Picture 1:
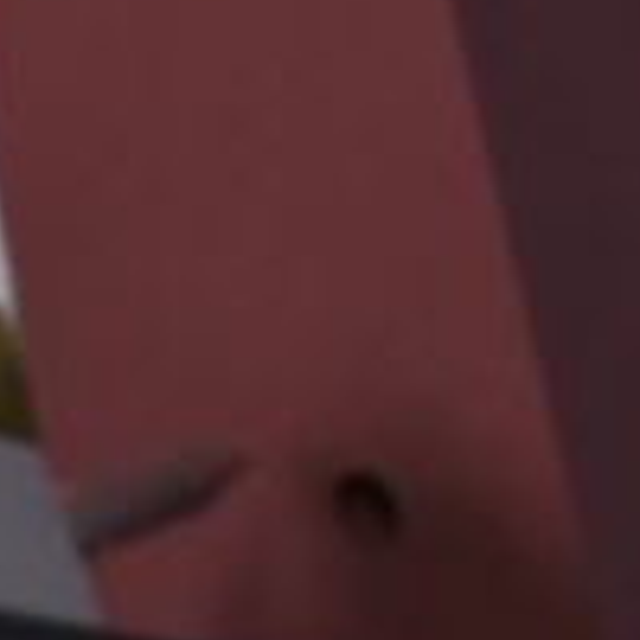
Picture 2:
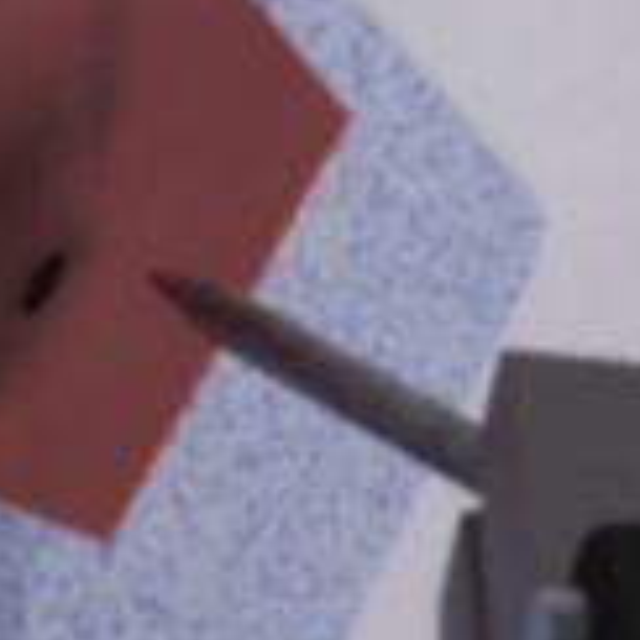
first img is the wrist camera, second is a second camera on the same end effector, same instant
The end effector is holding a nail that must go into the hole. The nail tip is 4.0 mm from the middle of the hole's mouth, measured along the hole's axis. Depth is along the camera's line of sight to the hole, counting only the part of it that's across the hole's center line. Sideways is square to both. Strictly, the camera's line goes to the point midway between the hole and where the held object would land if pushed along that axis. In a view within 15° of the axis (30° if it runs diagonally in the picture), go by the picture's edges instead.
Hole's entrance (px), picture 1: [365, 511]
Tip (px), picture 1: [248, 458]
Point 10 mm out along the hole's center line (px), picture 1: [251, 556]
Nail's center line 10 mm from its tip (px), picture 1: [128, 503]
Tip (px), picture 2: [148, 273]
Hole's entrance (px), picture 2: [43, 283]
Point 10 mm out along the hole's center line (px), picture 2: [177, 363]
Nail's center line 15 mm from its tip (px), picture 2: [353, 389]
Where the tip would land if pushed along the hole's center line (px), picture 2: [96, 242]
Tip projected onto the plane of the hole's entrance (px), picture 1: [293, 442]

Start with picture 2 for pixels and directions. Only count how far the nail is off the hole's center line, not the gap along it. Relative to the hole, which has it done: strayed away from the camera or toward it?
away

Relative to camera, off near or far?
Far

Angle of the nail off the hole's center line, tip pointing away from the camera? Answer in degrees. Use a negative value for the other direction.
1

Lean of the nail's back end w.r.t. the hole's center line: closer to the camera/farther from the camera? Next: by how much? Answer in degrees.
1° closer

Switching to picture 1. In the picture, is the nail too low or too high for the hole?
It's too high in the picture.

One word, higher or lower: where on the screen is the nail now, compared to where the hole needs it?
higher
